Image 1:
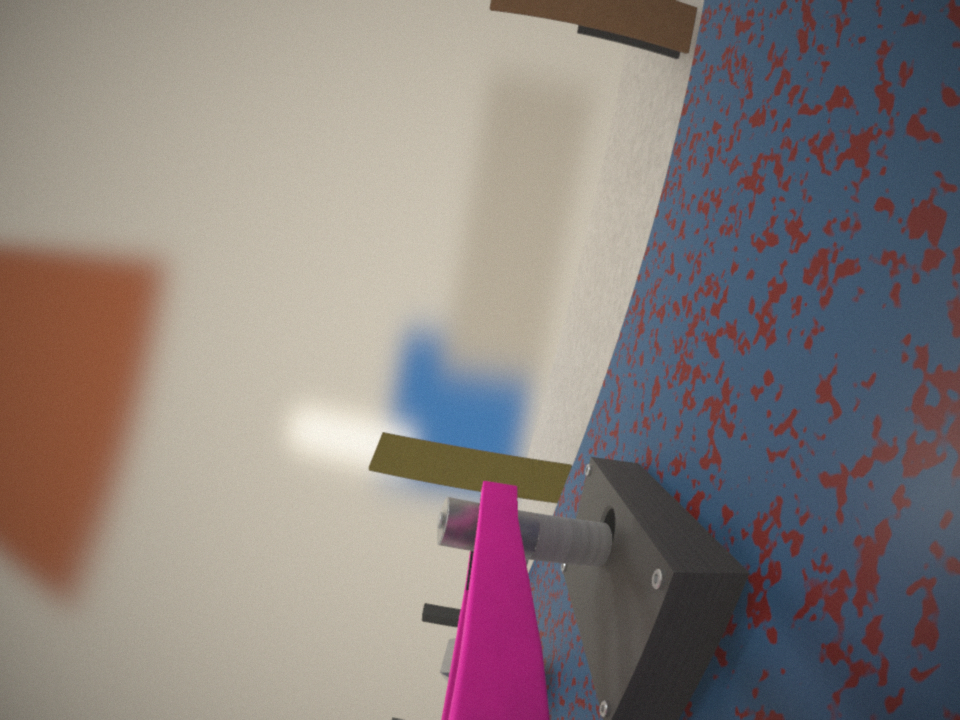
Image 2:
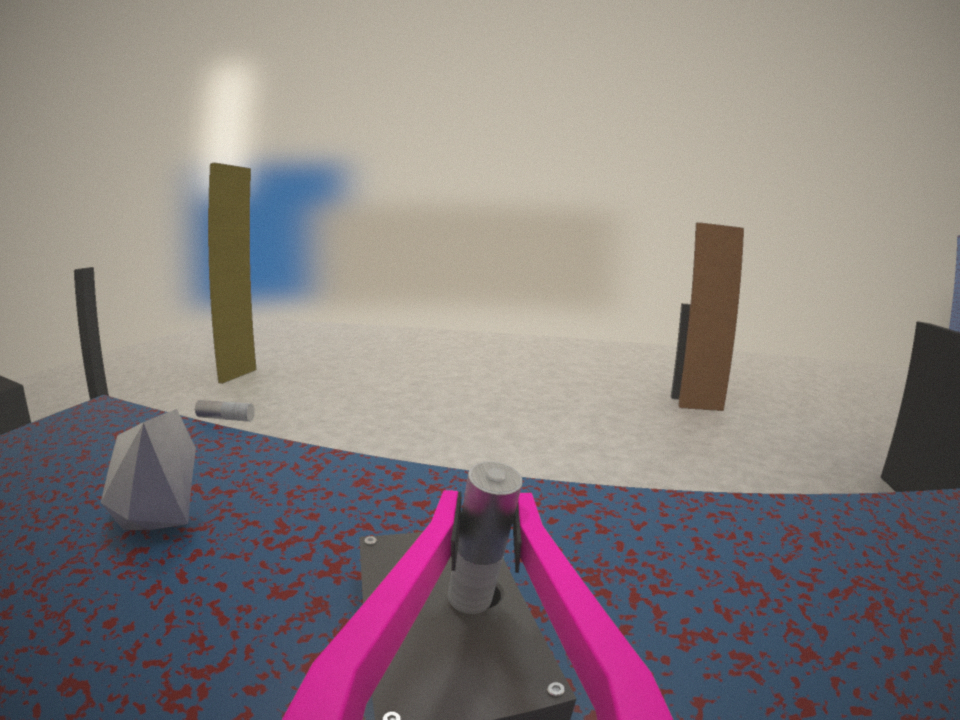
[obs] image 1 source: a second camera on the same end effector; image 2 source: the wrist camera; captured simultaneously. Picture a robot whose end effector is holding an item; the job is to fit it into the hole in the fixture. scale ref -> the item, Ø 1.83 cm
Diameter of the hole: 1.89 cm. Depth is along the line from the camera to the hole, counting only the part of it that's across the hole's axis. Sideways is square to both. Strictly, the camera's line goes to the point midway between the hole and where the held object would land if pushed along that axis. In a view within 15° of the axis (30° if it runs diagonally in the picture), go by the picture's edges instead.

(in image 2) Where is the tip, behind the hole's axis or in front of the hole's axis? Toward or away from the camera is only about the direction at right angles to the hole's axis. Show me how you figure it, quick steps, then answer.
Image 2: tip at (469, 597), hole at (479, 592)
Image 1: tip at (601, 545), hole at (606, 530)
Let g be the gap along the axis, d the offset away from image 2's camera, and s the offset to the right in image 2
s ≈ -4.0 mm
In image 2 it looks -2.1 mm out along the axis: 0.73 g + 0.68 d + 0.01 s = -2.1
In image 1 it looks 1.2 mm out along the axis: 0.95 g + 0.24 d - 0.19 s = 1.2
Solving: g = 1.7 mm, d = -4.8 mm
So: in front
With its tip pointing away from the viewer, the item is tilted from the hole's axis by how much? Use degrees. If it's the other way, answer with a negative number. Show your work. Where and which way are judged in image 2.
If it were straight, the item would be seen about 46° from end-on
It's seen about 39° from end-on
Its back end leans 46 - 39 = 7° toward the viewer, so its tip points away from the viewer
So: 7
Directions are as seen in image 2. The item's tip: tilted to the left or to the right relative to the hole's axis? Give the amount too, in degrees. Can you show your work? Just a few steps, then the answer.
Tip at (469, 597)
50 mm back along its center line: (488, 510)
If it were straight, that would be at (470, 497)
The difference has a component of 18.3 px to the right
At about 2.83 px/mm, that's 18.3 / 2.83 = 6.5 mm
Its back end leans asin(6.5 / 50) = 7° that way, so its tip points to the left
So: 7 degrees left
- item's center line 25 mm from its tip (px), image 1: (544, 537)
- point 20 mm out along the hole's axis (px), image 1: (558, 525)
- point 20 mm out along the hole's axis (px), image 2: (479, 557)
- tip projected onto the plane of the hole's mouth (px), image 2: (469, 600)
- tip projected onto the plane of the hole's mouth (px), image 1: (605, 545)
